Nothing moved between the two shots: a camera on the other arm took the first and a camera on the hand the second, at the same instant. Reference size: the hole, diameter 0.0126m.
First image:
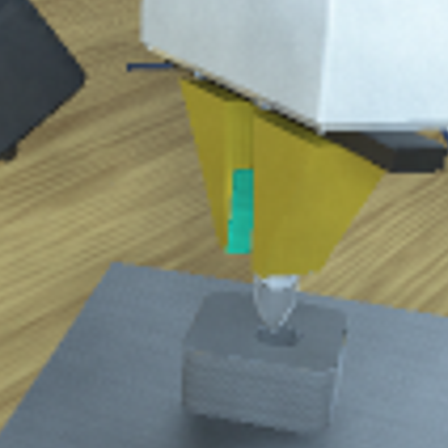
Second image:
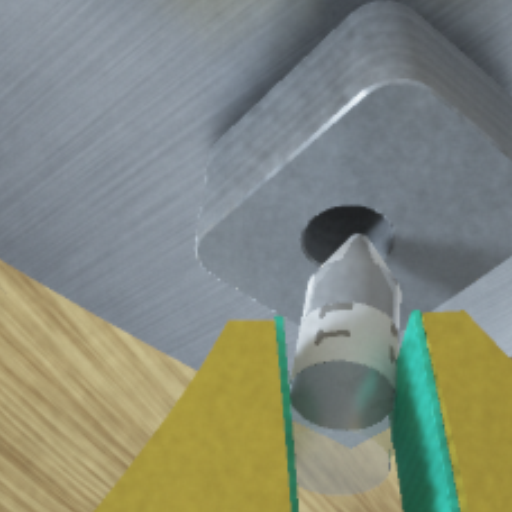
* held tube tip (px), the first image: (272, 328)
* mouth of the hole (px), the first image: (277, 334)
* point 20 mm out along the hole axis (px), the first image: (284, 273)
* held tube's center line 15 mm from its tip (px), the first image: (275, 286)
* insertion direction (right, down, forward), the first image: [0.02, 0.83, 0.55]
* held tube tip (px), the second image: (359, 242)
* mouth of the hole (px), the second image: (348, 240)
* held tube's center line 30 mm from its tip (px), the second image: (340, 409)
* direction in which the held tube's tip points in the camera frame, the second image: [0.22, -0.47, 0.86]
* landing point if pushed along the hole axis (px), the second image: (358, 235)
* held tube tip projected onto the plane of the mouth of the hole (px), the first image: (272, 333)

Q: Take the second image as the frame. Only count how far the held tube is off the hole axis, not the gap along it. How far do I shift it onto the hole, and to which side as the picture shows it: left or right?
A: 1.5 mm to the left

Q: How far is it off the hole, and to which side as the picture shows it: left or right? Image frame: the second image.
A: 1.5 mm to the right

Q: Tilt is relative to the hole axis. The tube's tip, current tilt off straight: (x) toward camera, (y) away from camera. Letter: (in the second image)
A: y

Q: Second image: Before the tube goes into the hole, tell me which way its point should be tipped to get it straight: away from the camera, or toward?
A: Toward

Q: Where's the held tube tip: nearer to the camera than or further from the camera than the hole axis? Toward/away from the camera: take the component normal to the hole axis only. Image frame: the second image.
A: nearer

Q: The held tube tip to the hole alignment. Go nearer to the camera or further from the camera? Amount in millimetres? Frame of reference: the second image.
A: further, 0.9 mm

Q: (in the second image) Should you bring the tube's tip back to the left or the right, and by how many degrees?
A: The left, 6°

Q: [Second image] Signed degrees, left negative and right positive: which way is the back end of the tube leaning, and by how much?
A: -6°

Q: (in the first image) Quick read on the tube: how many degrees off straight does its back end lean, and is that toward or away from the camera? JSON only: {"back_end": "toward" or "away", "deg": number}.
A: {"back_end": "toward", "deg": 9}

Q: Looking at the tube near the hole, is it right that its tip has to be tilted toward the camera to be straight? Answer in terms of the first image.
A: Yes
